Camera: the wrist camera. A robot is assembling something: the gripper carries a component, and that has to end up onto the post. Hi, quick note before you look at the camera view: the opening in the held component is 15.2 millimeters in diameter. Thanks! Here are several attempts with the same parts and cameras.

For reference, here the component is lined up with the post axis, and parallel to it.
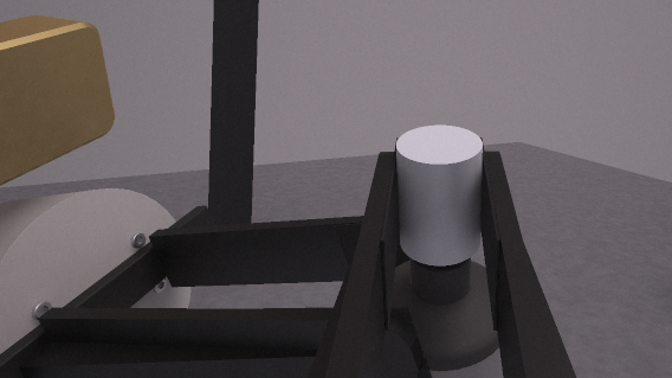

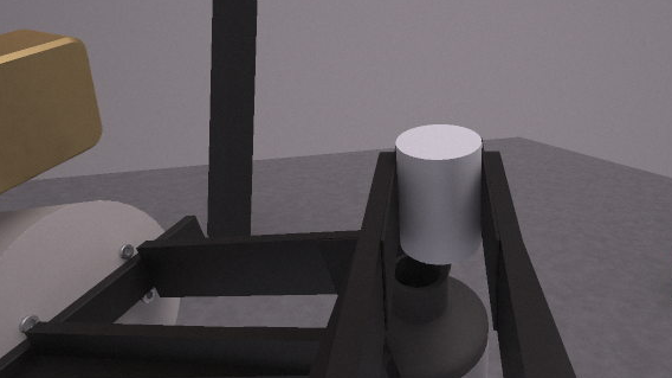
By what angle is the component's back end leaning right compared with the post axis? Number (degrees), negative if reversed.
0
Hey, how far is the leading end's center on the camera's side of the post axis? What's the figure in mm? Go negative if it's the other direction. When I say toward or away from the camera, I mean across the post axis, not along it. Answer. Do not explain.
+0.5
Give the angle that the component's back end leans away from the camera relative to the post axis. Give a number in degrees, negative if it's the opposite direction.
+3
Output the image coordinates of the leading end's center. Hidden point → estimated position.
(440, 240)

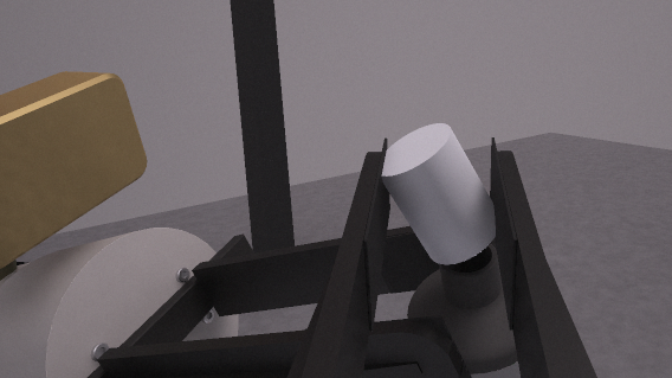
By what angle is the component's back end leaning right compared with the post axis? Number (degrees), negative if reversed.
-20
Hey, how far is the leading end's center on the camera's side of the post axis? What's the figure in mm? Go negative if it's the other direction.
+2.2
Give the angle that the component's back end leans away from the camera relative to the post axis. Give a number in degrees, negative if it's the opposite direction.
+1
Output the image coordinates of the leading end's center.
(464, 234)

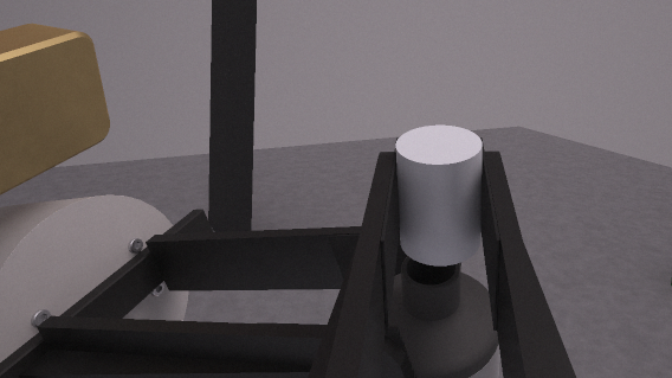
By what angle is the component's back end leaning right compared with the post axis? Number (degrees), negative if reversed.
0
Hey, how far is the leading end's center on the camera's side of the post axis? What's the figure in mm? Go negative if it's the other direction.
+0.1
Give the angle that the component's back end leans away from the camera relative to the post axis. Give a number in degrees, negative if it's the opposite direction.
+2
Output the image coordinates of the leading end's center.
(440, 240)

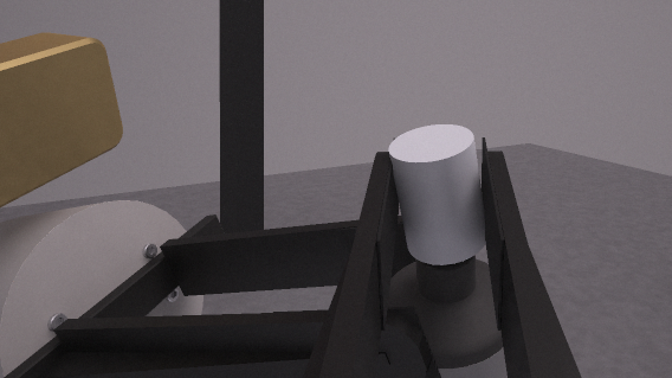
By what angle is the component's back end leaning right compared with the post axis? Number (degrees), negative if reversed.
-6
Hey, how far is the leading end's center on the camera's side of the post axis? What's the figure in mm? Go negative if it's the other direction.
+1.7
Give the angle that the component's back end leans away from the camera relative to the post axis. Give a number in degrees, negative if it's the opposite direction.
+1
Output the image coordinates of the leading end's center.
(447, 239)

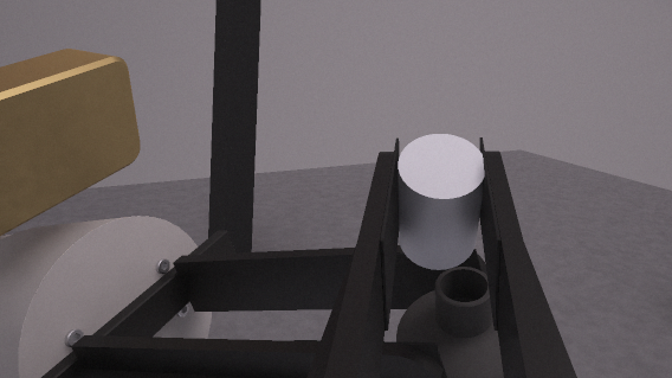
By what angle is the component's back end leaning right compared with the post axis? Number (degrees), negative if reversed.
+3
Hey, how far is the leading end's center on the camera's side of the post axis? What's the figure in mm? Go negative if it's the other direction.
-2.0
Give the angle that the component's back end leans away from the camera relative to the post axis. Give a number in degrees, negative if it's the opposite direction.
-19
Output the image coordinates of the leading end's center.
(437, 235)

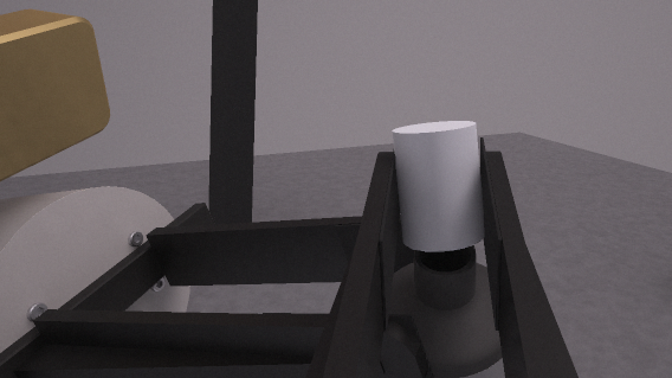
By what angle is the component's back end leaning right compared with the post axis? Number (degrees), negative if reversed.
-5
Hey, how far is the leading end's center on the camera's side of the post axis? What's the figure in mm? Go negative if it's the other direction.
0.0
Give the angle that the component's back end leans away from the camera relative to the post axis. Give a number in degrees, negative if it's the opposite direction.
+19
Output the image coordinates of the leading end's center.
(444, 237)

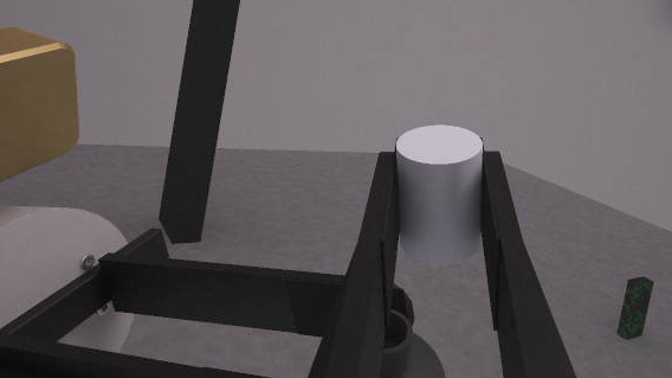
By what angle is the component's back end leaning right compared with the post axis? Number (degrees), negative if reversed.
-8
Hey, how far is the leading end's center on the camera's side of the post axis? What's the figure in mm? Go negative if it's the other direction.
-3.1
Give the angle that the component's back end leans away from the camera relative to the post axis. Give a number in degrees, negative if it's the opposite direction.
-1
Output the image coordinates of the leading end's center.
(440, 240)
